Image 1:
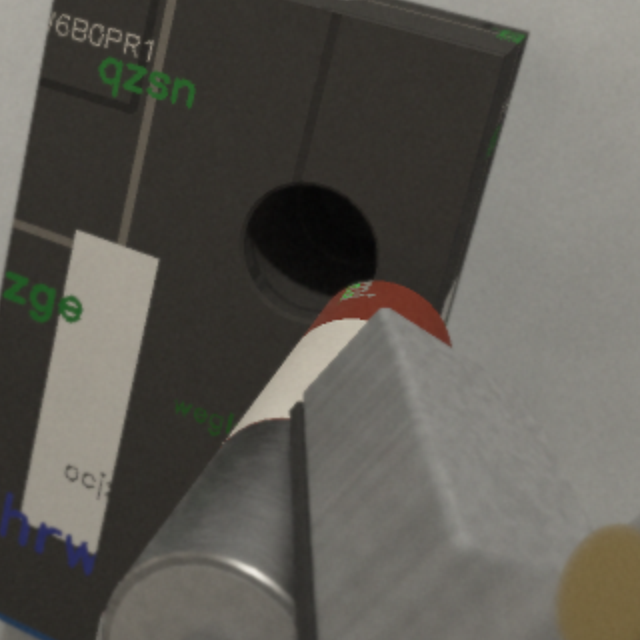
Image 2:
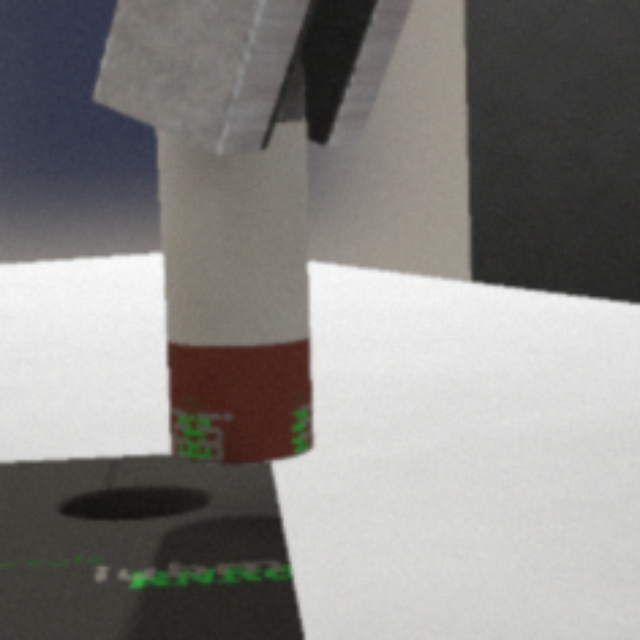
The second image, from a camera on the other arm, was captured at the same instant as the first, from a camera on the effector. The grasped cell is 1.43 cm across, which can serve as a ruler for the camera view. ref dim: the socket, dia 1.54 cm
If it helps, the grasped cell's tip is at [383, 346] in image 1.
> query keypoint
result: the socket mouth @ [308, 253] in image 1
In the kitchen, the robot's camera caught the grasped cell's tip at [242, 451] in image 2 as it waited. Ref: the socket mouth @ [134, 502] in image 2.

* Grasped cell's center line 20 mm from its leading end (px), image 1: [336, 434]
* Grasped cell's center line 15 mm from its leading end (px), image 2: [237, 301]
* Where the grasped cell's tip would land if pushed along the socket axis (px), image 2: [245, 507]
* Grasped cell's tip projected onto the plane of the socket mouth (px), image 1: [393, 327]

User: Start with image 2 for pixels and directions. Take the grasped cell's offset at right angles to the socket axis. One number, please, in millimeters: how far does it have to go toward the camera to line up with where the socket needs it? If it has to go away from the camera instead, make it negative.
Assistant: -5.1 mm

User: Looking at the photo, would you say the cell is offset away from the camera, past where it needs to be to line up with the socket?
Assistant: No

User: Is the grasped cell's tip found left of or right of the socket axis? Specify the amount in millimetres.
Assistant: 11.1 mm right

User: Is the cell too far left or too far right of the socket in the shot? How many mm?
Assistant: Right, 11.1 mm

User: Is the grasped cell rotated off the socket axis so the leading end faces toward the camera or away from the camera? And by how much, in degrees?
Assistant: 0°

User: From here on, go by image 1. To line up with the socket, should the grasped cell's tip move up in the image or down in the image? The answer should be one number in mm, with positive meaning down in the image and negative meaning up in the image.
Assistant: -7.3

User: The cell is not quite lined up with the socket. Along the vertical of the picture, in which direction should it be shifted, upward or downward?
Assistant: Upward
